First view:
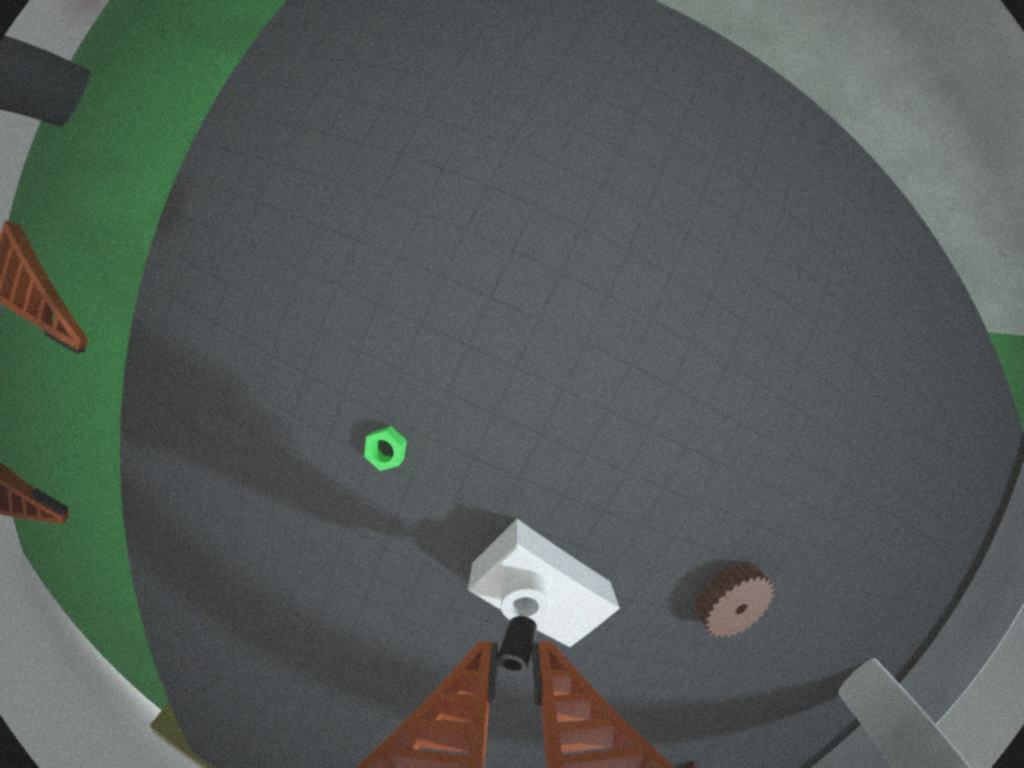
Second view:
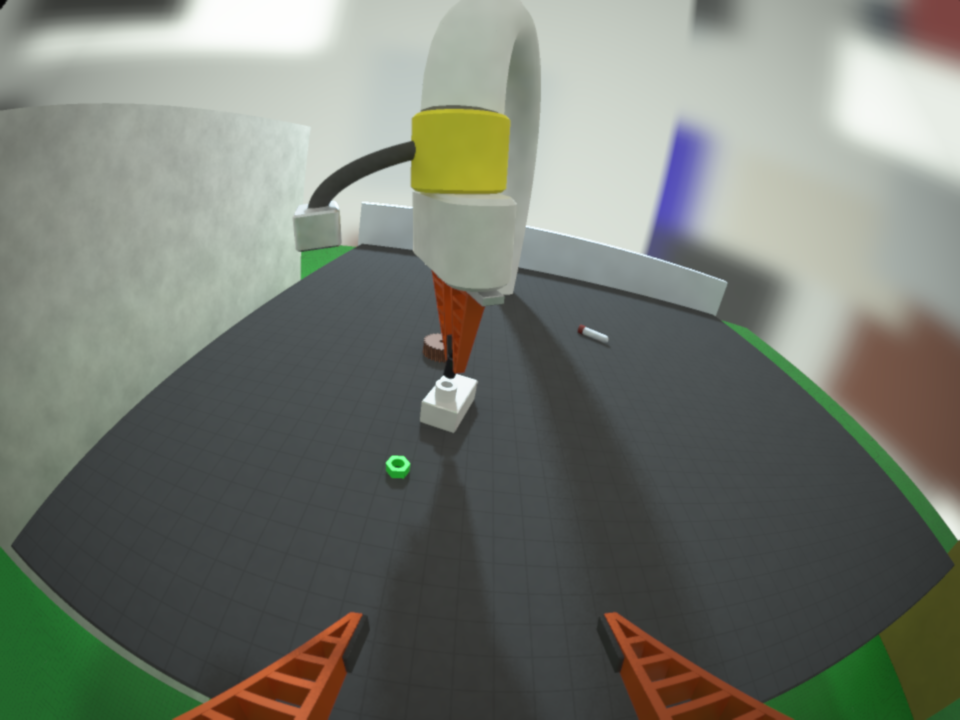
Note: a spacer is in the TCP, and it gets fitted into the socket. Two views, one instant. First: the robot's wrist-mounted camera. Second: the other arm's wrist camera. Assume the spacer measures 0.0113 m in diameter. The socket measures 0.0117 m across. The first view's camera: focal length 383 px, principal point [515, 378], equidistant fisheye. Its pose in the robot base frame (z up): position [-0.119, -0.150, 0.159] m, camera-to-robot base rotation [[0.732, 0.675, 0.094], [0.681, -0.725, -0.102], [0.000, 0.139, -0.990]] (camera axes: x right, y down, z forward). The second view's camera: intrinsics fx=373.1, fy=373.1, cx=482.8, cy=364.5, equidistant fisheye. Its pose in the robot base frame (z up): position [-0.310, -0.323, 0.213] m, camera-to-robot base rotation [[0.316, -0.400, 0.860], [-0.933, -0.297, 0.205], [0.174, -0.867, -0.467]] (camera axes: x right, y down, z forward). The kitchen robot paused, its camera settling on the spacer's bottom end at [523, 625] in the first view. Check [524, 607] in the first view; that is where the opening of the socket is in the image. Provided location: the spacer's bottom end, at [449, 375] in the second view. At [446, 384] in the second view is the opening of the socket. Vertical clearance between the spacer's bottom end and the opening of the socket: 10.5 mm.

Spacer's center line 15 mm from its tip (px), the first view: [515, 652]
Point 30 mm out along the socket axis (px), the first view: [526, 660]
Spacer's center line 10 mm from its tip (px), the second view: [451, 366]
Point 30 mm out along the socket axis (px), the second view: [451, 355]
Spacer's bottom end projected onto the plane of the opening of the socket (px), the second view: [447, 385]
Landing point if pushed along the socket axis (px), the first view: [522, 608]

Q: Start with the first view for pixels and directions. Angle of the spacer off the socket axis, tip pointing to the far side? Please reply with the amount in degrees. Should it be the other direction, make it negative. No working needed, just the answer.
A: -1

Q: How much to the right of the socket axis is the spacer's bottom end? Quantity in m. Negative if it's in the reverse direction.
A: -0.0010

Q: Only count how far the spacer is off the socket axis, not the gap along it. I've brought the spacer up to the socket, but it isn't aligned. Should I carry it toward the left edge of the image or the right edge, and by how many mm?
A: The right edge, 1.0 mm

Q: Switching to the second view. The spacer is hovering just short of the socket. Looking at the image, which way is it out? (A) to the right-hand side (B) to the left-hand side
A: A
